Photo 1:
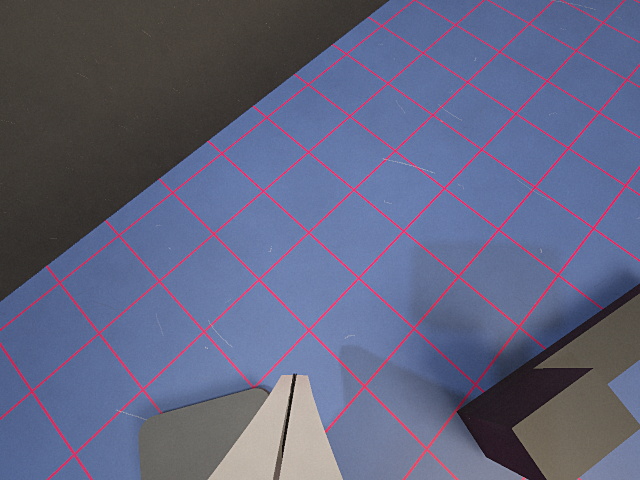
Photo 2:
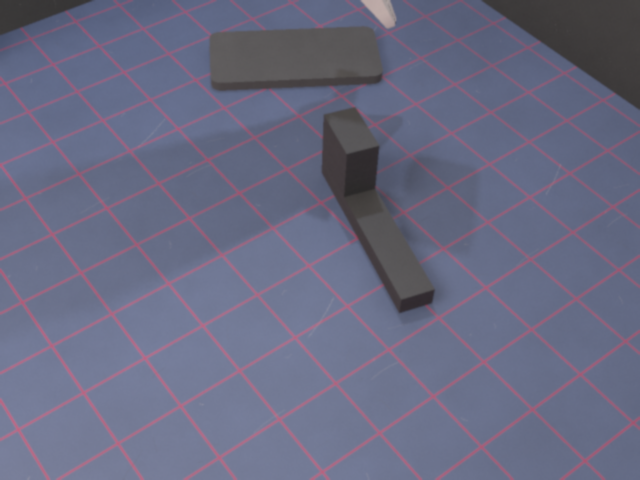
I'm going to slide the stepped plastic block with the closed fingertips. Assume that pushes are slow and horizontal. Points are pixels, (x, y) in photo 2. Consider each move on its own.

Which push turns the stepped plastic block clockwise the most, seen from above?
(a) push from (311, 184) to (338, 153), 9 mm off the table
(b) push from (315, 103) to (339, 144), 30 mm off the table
(a)

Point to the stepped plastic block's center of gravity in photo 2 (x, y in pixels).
(362, 192)
